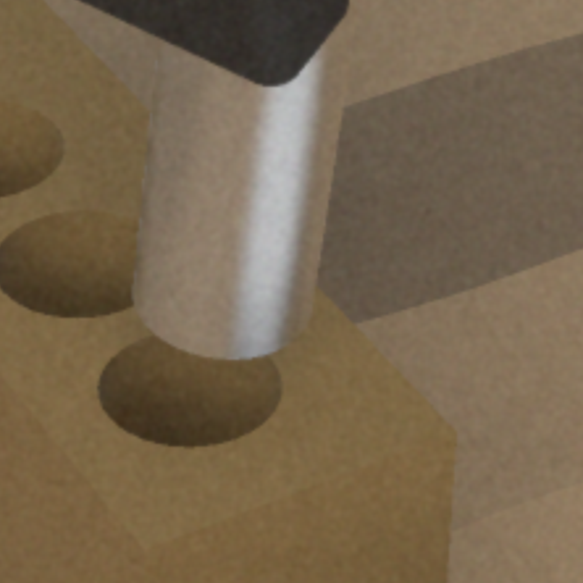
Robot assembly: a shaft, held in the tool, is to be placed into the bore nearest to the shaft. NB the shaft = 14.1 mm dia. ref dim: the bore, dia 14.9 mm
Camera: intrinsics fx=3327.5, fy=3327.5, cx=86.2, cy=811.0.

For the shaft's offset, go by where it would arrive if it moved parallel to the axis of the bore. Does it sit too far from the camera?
No.

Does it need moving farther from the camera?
Yes.

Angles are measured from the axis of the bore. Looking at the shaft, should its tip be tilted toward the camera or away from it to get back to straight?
toward

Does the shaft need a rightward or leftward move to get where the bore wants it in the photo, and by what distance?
Leftward, 3 mm

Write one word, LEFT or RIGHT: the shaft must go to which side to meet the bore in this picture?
LEFT

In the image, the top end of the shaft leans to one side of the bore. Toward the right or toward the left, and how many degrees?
Toward the right, 5.5°

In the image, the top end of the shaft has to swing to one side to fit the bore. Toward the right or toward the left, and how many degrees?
Toward the left, 5.5°
